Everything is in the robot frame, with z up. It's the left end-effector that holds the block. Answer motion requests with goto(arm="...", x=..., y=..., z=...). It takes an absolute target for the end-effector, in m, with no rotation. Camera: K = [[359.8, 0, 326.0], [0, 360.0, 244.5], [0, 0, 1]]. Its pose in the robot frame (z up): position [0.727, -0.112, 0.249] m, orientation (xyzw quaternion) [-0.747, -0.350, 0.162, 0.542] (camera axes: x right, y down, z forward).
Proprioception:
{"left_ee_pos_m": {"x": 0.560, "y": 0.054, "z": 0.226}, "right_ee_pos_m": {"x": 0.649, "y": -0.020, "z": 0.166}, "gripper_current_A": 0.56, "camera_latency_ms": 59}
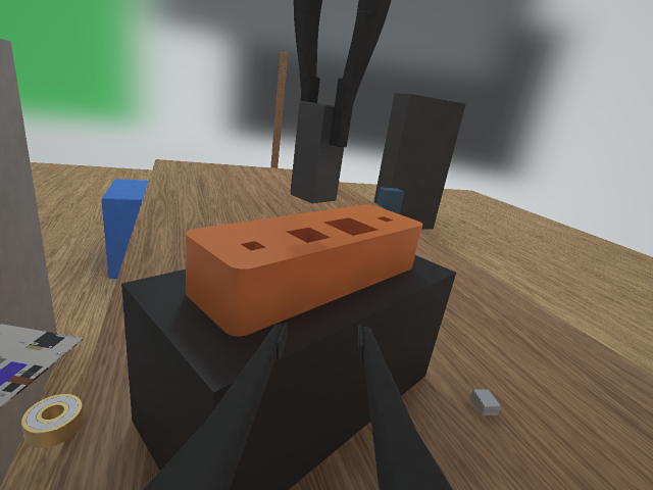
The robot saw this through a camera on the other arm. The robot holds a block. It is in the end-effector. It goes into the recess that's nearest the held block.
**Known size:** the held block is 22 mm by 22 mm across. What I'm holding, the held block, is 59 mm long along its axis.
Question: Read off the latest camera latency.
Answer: 59 ms

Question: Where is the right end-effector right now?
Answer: {"x": 0.649, "y": -0.020, "z": 0.166}

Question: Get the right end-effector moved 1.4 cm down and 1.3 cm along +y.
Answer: goto(arm="right", x=0.649, y=-0.007, z=0.152)
